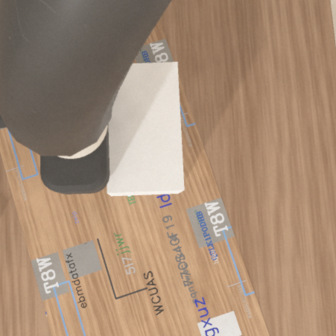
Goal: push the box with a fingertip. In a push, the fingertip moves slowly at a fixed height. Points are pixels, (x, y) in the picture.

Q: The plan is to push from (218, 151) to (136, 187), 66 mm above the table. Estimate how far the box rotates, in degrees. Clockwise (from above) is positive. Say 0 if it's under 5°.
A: 32
